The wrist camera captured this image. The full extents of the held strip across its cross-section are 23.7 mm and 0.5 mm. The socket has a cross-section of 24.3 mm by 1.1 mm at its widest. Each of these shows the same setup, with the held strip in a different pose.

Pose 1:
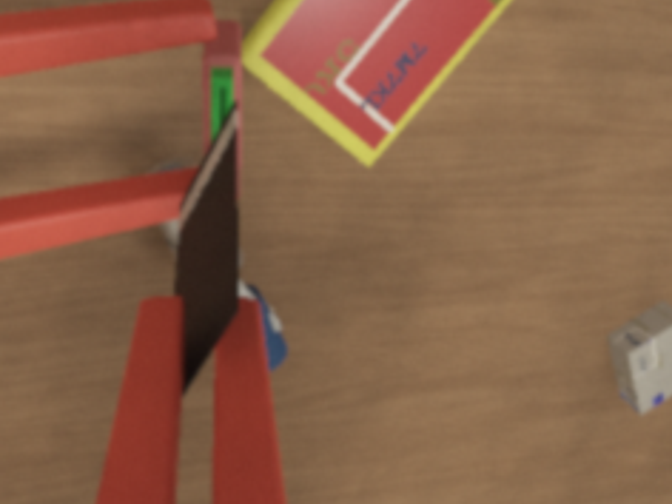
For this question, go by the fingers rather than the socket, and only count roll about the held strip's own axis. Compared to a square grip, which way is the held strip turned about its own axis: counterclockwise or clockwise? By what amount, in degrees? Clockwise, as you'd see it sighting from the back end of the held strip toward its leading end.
Clockwise, 26°
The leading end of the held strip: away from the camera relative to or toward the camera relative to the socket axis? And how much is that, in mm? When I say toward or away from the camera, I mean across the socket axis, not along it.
Toward, 0.7 mm
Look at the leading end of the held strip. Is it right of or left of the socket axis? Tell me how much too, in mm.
Left, 2.7 mm

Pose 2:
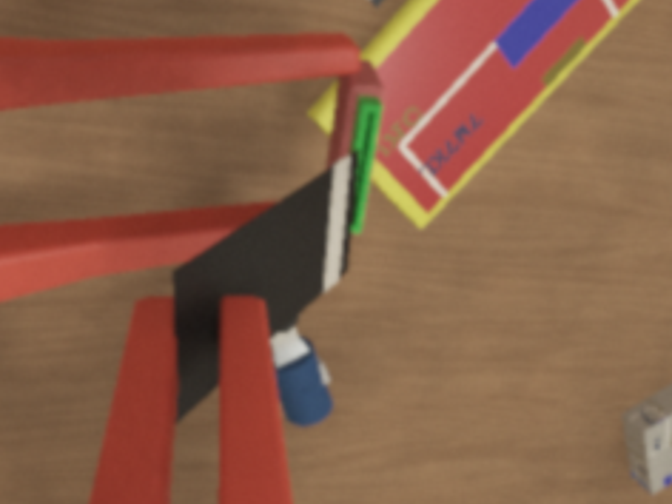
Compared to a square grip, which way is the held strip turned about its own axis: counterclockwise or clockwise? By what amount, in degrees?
Clockwise, 1°
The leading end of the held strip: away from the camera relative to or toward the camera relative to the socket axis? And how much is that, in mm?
Toward, 1.3 mm
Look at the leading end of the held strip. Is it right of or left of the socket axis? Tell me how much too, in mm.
Left, 3.7 mm

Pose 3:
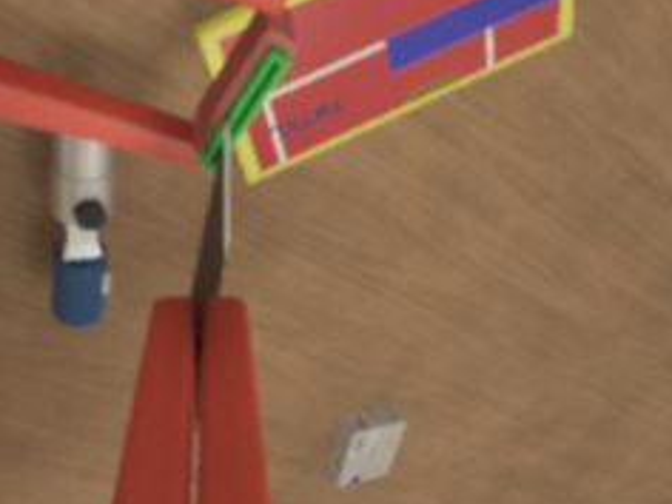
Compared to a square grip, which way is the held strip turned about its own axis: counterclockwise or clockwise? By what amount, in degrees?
0°
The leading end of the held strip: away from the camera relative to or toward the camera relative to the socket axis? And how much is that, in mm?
Away, 5.0 mm
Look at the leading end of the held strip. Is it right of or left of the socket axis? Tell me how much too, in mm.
Left, 2.7 mm

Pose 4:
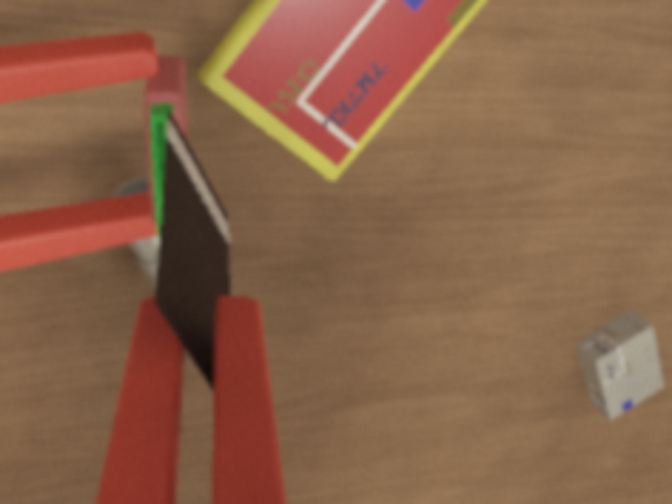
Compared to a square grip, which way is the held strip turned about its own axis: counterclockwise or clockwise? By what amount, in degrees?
Counterclockwise, 25°
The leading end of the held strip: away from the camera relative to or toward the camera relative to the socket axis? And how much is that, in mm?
Toward, 7.7 mm
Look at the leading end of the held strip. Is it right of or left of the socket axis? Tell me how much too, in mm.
Right, 6.3 mm

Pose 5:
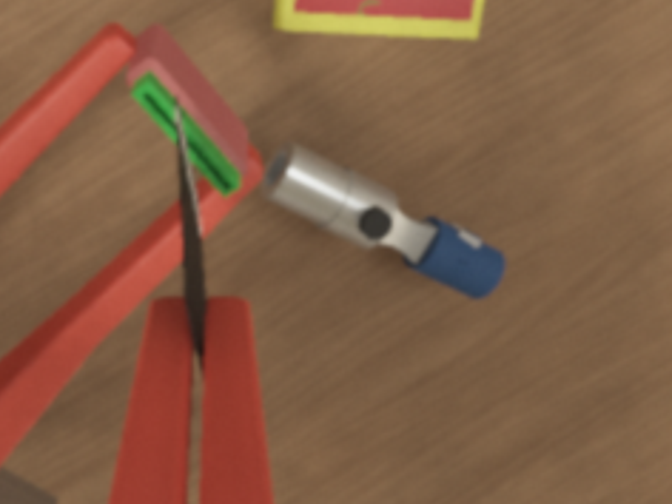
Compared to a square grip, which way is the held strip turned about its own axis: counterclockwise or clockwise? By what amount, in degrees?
Counterclockwise, 8°
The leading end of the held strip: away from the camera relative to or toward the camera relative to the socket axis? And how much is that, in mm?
Away, 0.2 mm
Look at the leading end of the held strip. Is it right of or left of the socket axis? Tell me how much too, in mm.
Right, 0.1 mm

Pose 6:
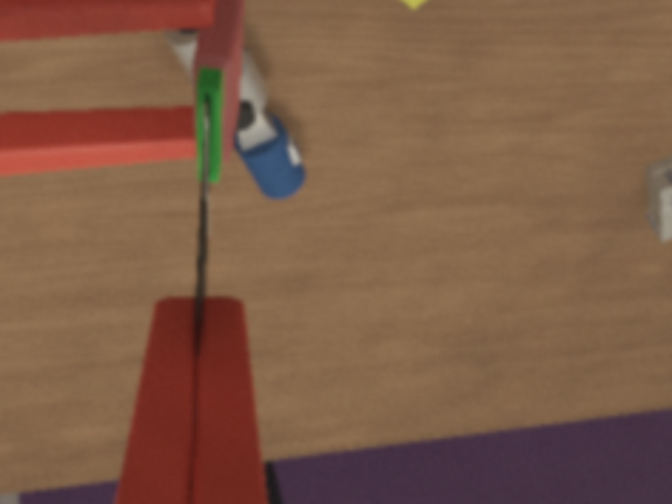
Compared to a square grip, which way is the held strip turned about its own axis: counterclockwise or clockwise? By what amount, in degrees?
0°
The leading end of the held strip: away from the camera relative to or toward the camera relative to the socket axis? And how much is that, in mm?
Toward, 2.3 mm
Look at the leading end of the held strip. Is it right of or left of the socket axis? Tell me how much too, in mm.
Right, 0.4 mm

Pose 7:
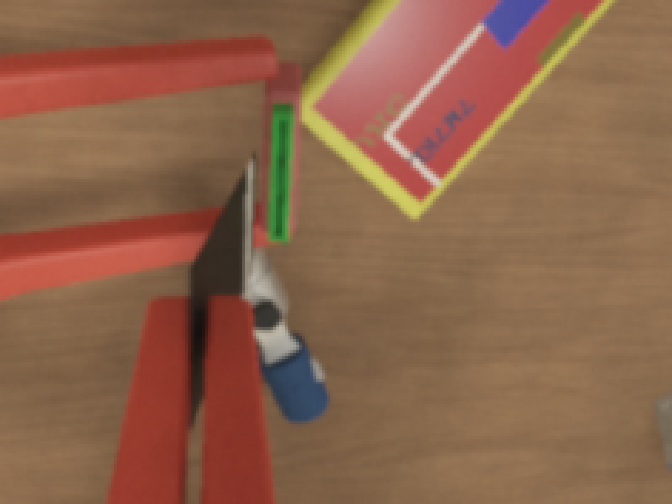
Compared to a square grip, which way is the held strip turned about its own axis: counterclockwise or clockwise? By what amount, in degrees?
Clockwise, 1°
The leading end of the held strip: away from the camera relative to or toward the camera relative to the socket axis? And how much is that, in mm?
Away, 4.4 mm
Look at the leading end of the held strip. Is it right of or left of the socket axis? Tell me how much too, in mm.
Left, 4.9 mm

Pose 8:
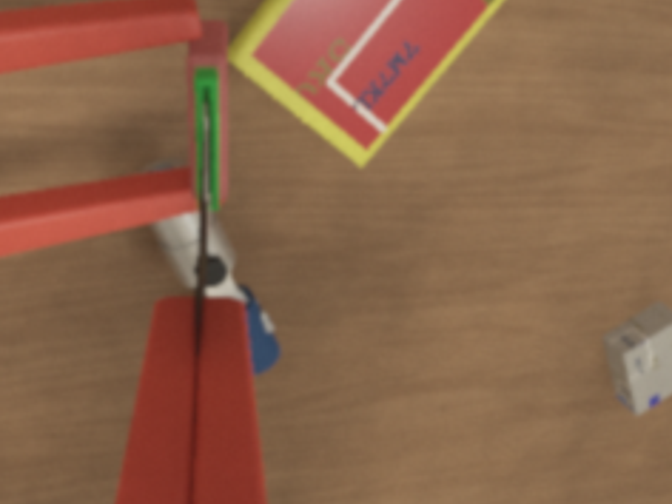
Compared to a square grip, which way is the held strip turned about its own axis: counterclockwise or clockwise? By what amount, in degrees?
0°
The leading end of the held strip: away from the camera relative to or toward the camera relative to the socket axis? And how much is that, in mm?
0.0 mm
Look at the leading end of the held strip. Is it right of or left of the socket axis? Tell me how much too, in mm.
0.0 mm
